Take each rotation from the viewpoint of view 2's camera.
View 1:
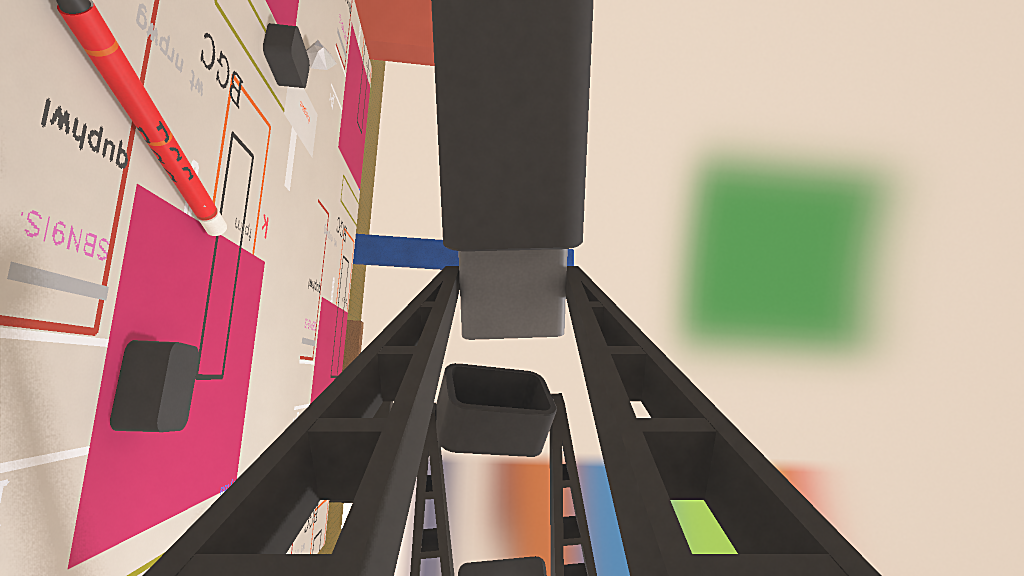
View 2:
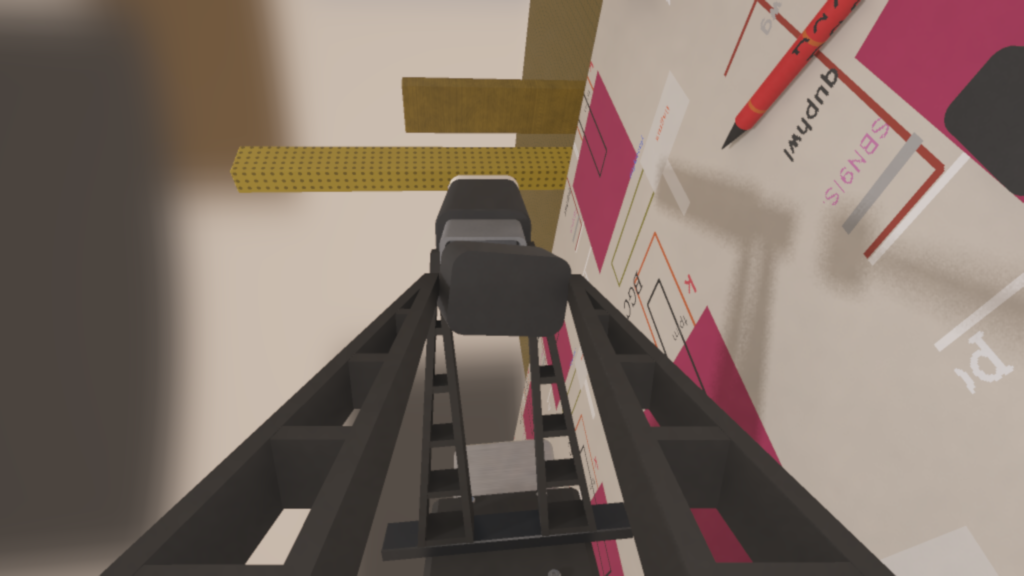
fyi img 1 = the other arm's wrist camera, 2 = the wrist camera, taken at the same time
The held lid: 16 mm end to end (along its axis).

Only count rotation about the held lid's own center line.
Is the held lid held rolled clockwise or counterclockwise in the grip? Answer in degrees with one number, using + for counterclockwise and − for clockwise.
-7.1
